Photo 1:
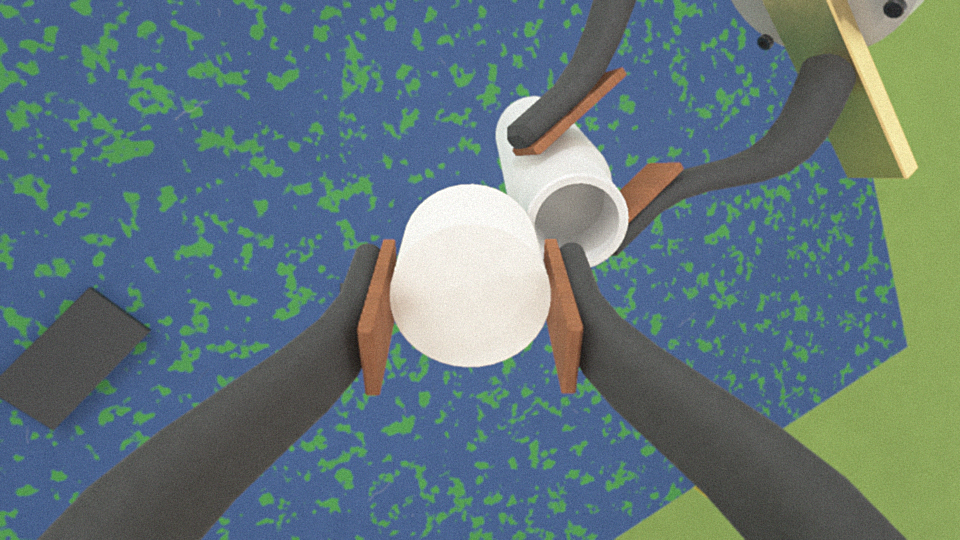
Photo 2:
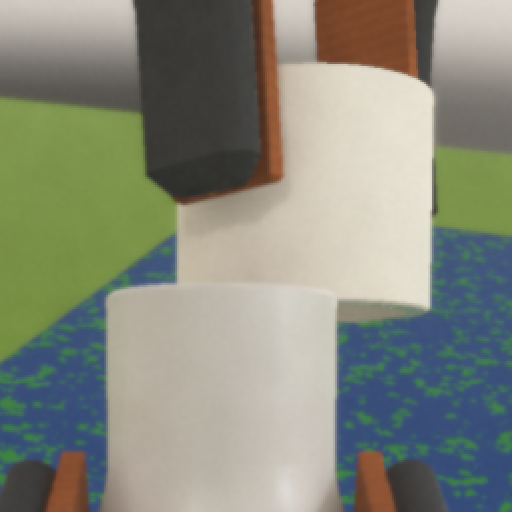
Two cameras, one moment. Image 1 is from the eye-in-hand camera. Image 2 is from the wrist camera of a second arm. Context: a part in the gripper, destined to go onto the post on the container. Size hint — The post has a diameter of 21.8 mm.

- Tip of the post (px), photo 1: (576, 224)
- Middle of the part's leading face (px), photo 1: (470, 248)
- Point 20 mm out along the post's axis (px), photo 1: (596, 263)
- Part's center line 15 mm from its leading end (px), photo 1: (470, 279)
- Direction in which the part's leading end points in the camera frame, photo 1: [-0.02, -0.42, 0.91]
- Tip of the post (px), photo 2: (221, 295)
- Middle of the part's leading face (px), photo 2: (302, 313)
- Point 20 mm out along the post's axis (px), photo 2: (221, 76)
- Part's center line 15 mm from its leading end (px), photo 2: (303, 177)
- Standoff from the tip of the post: 0.2 mm
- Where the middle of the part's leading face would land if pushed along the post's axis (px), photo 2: (302, 315)
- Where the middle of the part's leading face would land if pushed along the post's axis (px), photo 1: (470, 248)

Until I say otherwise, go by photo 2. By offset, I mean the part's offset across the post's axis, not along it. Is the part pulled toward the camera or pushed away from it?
pushed

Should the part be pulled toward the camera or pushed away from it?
pulled
